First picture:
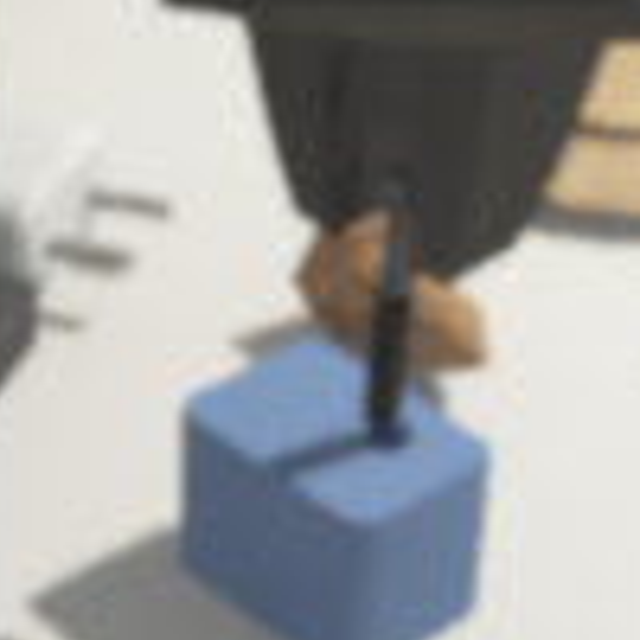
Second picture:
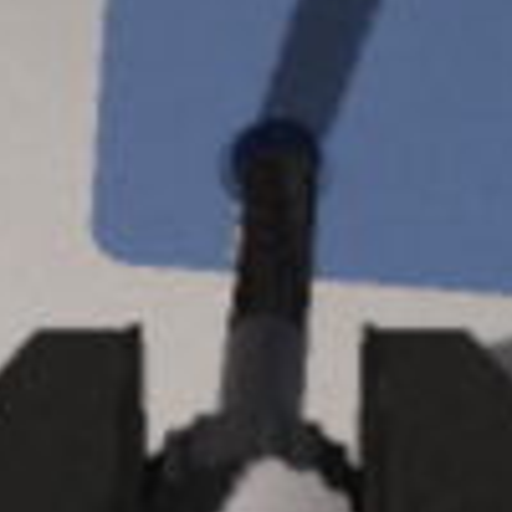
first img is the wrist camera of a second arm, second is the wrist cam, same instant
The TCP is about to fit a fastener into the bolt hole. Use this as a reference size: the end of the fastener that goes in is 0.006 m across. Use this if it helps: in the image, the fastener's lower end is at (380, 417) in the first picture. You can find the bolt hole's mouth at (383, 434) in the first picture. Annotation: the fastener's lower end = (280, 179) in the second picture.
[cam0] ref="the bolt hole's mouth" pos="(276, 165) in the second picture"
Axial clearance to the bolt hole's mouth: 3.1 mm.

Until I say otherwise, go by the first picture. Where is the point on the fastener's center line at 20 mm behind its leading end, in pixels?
(394, 303)
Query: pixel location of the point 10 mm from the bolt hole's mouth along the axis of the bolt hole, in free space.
(387, 376)
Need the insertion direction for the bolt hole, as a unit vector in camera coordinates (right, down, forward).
[-0.10, 0.87, 0.48]
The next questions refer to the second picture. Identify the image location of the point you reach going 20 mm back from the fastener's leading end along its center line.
(268, 324)
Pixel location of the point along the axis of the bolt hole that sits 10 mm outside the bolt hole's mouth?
(278, 232)
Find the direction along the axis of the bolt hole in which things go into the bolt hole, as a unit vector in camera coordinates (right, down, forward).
[0.00, -0.56, 0.83]
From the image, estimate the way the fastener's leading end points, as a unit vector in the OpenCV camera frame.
[0.06, -0.56, 0.83]
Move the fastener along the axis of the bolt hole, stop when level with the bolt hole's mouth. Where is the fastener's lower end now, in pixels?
(280, 159)
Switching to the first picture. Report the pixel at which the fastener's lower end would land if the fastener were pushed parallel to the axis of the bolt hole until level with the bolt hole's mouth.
(379, 435)
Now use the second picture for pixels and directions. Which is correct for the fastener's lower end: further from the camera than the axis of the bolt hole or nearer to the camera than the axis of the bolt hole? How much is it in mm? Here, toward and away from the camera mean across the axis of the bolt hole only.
1 mm nearer
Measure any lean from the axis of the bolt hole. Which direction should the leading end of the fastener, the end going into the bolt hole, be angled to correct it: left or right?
left
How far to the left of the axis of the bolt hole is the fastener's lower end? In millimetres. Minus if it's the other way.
0
